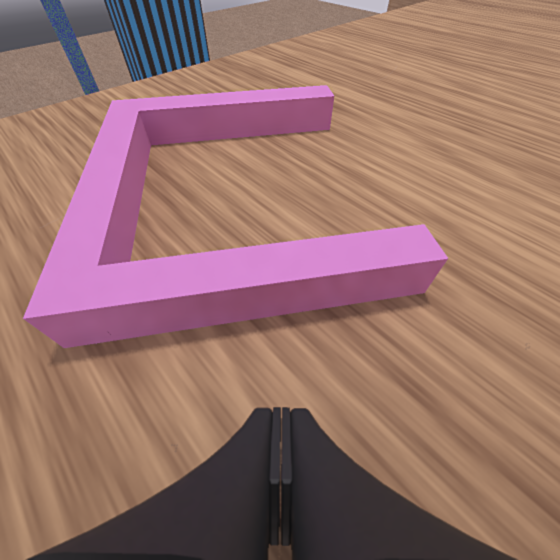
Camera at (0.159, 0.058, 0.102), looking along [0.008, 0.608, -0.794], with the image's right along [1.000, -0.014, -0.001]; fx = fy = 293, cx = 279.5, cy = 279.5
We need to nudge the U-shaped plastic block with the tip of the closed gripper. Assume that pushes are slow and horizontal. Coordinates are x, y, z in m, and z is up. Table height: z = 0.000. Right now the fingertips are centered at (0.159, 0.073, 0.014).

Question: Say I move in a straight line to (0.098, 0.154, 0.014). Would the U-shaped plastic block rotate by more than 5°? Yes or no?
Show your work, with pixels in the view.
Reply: The push goes from (281, 432) to (137, 229).
In the view, it goes mostly up.
The center of mass is at (199, 180). Projected to the push's height, it's at (198, 175).
The push's line passes left of the center of mass.
Pushing up, left of the center of mass, turns it clockwise.
Answer: Yes
